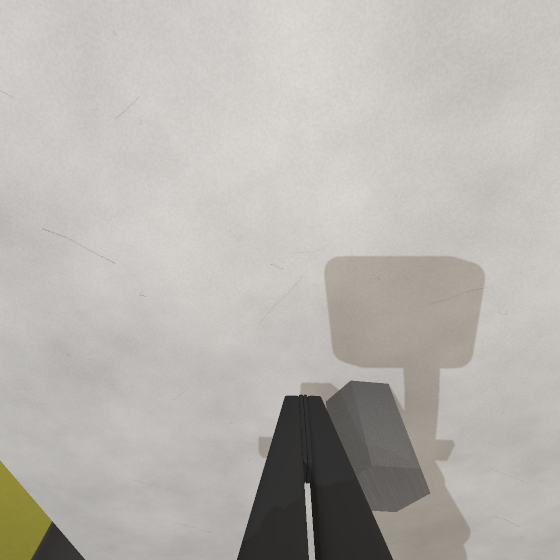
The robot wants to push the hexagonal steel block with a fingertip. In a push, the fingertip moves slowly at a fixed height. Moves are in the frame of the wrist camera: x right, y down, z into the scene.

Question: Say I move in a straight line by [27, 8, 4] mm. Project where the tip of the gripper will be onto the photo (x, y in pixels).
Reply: [367, 419]

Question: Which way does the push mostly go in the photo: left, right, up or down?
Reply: right

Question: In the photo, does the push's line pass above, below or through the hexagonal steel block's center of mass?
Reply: Above it

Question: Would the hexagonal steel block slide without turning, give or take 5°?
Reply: No

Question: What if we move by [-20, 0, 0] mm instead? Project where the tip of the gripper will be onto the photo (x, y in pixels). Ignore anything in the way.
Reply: [252, 405]
